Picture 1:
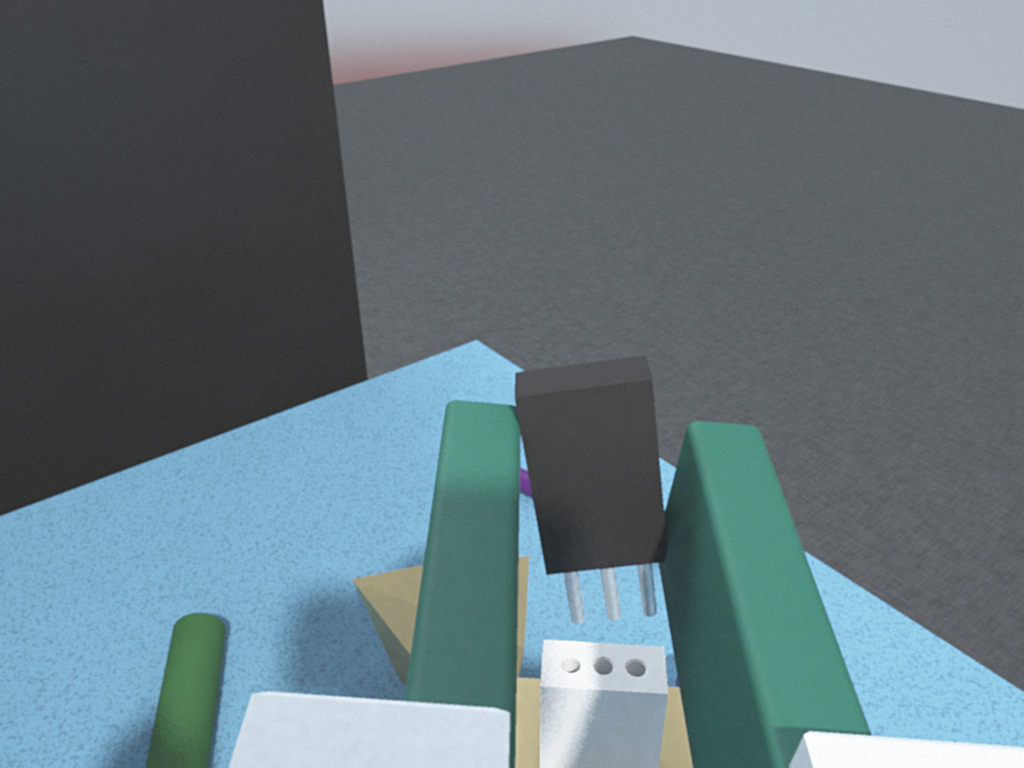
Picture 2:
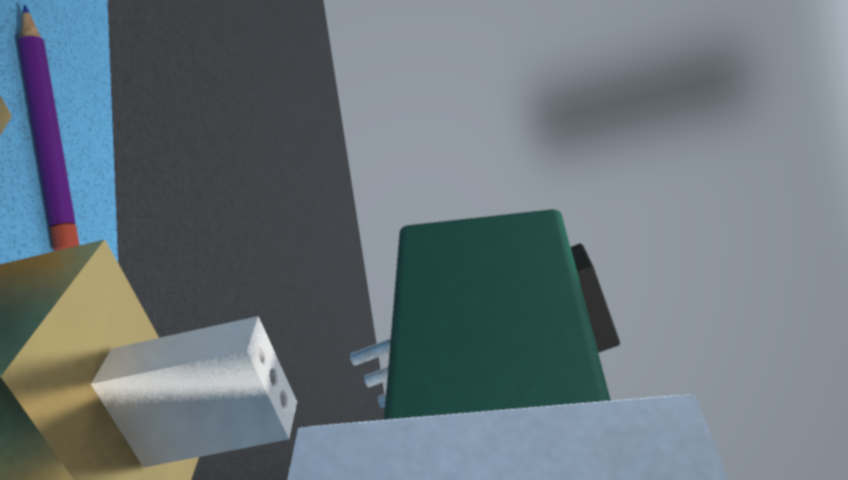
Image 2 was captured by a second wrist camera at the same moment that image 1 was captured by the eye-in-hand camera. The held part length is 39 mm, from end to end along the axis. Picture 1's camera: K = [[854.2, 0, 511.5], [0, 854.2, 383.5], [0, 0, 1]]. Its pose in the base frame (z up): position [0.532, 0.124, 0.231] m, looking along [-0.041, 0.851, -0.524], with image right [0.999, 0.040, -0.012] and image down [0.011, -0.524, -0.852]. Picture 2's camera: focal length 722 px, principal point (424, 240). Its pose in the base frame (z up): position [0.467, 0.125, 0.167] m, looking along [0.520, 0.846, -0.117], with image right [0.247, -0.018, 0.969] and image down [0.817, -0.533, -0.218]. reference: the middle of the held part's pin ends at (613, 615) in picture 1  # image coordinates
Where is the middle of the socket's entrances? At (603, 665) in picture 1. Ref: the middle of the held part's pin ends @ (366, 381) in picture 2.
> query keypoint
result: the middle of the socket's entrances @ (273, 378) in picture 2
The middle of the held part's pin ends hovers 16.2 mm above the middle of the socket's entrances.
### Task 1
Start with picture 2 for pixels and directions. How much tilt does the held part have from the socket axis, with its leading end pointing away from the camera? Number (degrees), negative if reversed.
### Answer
3
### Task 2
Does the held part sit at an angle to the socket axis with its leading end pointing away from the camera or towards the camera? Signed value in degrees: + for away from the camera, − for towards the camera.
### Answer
3
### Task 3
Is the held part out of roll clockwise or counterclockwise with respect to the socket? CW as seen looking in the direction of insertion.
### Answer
Counterclockwise
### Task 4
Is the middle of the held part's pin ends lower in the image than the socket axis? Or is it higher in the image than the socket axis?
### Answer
Lower
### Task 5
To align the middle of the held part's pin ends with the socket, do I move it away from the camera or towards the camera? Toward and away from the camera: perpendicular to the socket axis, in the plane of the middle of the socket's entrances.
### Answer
Away
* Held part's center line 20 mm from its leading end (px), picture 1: (598, 501)
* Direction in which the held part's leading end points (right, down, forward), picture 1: [0.16, 0.87, 0.47]
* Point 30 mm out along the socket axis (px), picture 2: (449, 341)
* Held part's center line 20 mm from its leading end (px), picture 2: (484, 337)
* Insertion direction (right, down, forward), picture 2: [-0.97, 0.22, 0.12]
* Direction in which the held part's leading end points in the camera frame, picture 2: [-0.92, 0.36, 0.15]
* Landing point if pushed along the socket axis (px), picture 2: (270, 400)
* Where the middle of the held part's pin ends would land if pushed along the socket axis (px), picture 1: (608, 691)
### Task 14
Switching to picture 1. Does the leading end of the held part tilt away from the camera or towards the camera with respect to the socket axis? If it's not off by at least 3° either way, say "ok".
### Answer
ok
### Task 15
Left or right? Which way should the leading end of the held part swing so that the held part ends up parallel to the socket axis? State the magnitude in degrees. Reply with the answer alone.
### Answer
9° left
